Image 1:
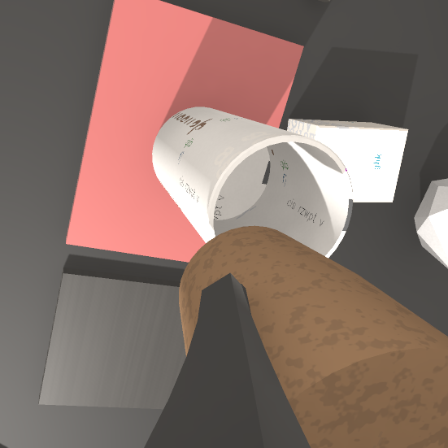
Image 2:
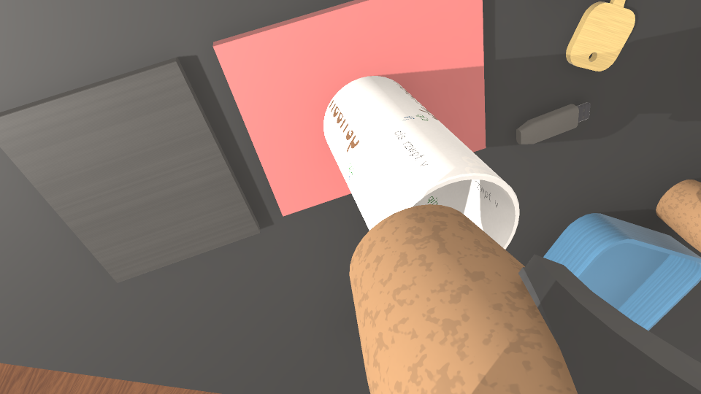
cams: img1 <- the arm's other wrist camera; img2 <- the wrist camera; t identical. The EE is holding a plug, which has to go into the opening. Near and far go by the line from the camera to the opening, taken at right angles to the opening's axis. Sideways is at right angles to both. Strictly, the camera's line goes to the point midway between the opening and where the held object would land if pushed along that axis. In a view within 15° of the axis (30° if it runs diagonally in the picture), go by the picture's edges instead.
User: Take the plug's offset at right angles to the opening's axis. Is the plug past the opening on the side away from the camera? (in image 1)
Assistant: No
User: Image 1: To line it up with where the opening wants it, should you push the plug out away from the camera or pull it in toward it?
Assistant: Push out
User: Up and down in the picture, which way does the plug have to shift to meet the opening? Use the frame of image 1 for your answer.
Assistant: Up
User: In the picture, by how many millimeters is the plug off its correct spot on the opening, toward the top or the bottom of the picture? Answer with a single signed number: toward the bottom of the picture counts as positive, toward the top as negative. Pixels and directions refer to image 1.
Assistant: +17.3 mm
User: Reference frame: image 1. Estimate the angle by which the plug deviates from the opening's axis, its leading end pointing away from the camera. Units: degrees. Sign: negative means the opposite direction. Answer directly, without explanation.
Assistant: 1
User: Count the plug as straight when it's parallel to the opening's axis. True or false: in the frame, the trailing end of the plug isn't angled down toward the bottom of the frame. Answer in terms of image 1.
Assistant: False
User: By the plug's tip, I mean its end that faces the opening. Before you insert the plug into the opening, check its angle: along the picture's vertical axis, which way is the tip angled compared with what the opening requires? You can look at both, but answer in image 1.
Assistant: Up
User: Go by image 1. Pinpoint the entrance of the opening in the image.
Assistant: (283,214)
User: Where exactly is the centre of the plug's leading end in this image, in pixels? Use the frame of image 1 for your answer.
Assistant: (245,290)
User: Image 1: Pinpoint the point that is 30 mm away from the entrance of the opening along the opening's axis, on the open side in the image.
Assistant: (364,272)
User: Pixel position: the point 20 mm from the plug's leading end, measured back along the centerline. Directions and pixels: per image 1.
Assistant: (287,350)
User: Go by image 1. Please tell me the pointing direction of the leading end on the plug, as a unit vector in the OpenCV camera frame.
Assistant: [-0.18, -0.30, 0.94]
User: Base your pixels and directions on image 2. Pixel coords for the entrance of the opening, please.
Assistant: (454,237)
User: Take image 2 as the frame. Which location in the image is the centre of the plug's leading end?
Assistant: (415,261)
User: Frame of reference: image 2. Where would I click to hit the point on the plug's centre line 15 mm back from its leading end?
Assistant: (445,316)
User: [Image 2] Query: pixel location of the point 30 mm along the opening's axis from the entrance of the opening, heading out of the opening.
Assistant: (525,334)
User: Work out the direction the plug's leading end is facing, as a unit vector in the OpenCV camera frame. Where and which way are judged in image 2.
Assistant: [-0.24, -0.52, 0.82]
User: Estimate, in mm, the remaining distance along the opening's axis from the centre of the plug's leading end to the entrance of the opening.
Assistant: 12.5 mm
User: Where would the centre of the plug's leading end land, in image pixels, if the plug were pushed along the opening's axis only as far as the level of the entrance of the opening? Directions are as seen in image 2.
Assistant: (394,225)
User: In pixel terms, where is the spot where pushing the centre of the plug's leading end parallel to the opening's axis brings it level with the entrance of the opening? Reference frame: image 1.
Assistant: (225,263)
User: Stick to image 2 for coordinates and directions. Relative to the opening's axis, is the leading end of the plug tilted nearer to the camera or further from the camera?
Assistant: Further
